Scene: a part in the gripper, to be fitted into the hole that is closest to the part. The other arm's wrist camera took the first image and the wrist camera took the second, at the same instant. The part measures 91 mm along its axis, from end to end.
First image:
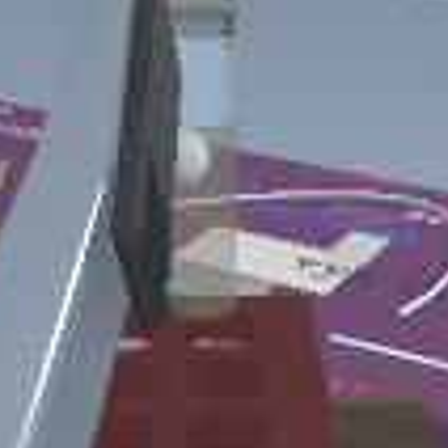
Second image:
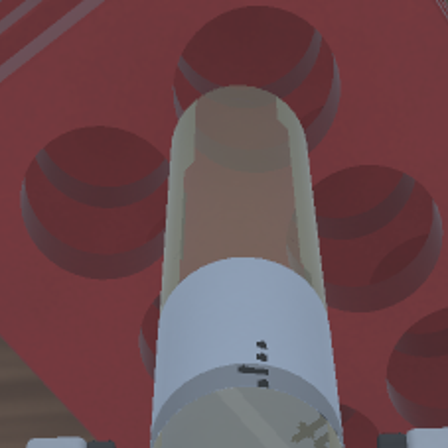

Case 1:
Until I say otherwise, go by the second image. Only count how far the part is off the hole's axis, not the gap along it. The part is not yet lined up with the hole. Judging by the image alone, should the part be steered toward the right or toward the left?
Toward the right
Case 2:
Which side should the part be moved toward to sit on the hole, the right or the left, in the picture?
right
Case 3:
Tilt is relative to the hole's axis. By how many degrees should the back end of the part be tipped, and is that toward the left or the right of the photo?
2°, toward the right.
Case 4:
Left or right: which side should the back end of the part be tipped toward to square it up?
Right
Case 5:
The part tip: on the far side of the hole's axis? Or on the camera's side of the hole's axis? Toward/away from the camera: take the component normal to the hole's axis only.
Far side
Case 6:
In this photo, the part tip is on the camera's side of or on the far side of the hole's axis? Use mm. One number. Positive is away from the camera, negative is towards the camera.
3.9
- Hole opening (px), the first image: (222, 329)
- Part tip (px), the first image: (203, 307)
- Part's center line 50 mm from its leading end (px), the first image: (201, 95)
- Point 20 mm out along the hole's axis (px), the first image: (224, 249)
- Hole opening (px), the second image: (256, 91)
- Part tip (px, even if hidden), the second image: (238, 149)
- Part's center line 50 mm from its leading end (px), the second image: (244, 363)
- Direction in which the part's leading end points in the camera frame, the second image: [-0.02, -0.61, 0.79]
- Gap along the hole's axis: 6.5 mm
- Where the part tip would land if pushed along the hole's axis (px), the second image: (236, 129)
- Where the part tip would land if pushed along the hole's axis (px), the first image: (202, 333)
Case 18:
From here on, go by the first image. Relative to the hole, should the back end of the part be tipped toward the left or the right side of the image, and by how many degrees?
Toward the right side, 2 degrees
